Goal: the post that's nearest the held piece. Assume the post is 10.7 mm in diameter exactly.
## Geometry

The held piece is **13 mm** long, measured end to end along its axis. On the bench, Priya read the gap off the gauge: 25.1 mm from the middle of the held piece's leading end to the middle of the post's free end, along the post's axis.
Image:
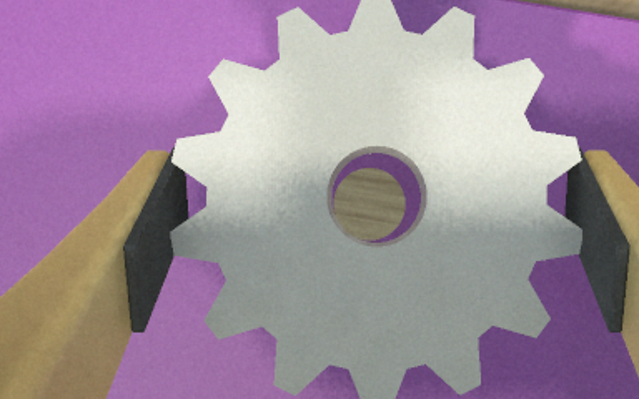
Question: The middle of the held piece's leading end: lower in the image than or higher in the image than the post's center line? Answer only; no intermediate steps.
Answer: higher
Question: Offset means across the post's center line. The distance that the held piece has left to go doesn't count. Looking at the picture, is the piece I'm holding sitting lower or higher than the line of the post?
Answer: higher
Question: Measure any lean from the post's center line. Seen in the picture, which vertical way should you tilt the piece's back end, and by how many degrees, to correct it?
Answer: Down, 2°
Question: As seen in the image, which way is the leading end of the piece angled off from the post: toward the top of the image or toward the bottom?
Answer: bottom
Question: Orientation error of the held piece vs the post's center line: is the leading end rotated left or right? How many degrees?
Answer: 0°
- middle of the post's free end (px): (369, 204)
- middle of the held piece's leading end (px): (376, 197)
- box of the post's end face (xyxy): [333, 168, 405, 240]
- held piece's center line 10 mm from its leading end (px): (376, 196)
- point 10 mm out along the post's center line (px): (368, 206)
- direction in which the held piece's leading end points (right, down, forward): [0.00, 0.13, 0.99]
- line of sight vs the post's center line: 2°
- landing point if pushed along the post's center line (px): (376, 192)
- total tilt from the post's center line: 2°
